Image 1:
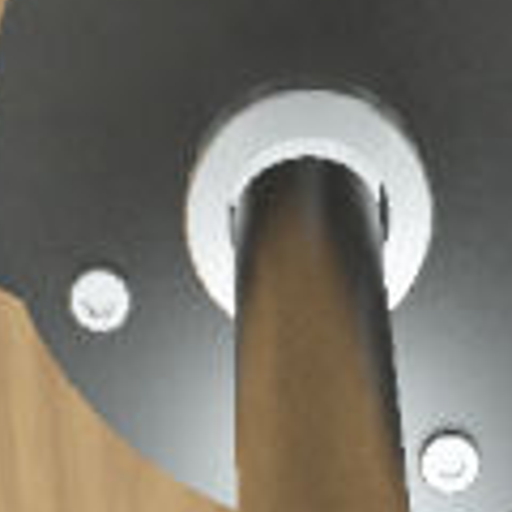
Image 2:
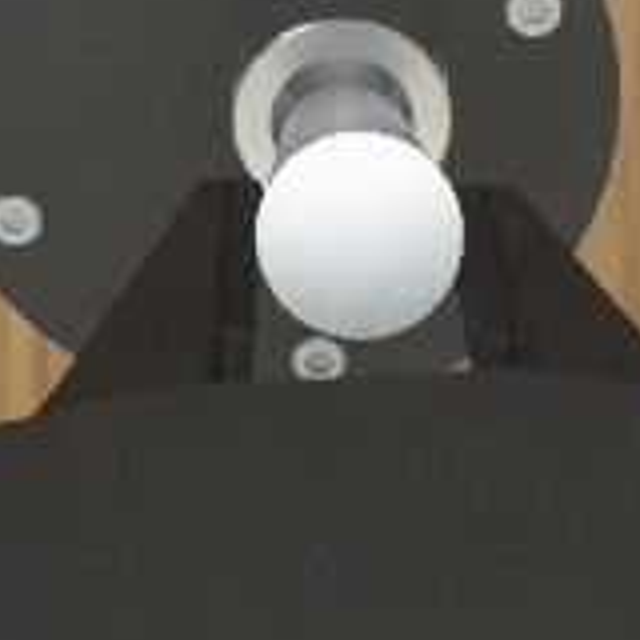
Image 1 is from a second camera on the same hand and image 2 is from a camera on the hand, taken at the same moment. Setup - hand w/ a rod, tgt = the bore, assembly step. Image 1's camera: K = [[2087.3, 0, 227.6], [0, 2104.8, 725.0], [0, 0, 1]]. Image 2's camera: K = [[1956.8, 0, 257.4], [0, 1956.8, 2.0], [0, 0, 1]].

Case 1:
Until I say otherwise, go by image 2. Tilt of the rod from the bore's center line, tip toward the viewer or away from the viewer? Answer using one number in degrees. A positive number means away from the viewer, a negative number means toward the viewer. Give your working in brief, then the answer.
If it were straight, the rod would be seen about 25° from end-on
It's seen about 4° from end-on
Its tail end leans 25 - 4 = 21° toward the viewer, so its tip points away from the viewer
Final answer: +21
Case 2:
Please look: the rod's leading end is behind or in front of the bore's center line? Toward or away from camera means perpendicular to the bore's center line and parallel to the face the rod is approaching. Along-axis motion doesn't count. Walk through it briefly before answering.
Tip at (345, 147), bore at (341, 123)
Gap along the axis ≈ 4.6 mm
Pushed straight in, it lands at (344, 129)
Its miss has a component of 6.6 px away from the viewer
Scale that way ≈ 8.41 px/mm
Offset = 6.6 / 8.41 = 0.8 mm
Final answer: Behind
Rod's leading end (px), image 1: (306, 222)
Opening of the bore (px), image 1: (308, 221)
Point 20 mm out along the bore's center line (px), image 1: (312, 265)
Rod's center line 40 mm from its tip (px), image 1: (322, 493)
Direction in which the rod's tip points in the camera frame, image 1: [-0.01, -0.71, 0.71]
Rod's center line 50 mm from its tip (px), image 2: (352, 195)
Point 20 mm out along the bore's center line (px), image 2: (344, 207)
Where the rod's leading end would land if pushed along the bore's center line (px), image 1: (305, 213)
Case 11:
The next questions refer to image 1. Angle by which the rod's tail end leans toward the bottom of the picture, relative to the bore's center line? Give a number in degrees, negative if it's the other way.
+21
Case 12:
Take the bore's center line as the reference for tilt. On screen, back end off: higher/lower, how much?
Lower, 21°
